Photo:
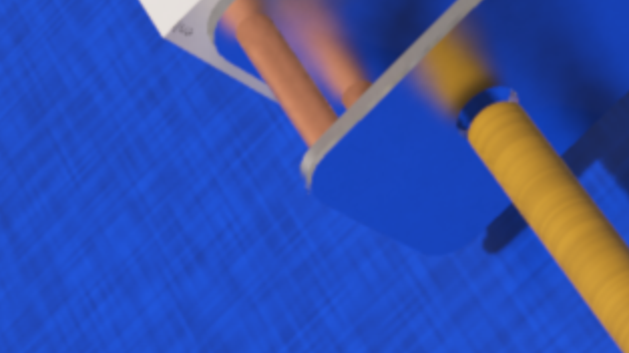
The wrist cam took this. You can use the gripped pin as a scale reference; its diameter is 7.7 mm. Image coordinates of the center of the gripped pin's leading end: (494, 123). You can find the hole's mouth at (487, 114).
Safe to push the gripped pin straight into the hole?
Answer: Yes. It's lined up and straight, so push it straight in.
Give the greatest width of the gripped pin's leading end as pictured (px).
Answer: 56 px
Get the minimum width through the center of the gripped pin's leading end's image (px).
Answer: 35 px
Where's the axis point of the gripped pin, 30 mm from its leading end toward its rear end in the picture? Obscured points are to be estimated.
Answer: (621, 292)
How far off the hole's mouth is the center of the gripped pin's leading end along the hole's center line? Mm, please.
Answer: 2 mm
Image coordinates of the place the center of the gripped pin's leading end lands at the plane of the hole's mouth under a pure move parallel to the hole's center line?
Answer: (487, 113)
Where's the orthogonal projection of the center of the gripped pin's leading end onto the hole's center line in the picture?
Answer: (495, 124)
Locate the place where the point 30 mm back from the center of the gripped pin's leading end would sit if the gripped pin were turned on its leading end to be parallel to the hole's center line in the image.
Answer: (622, 293)
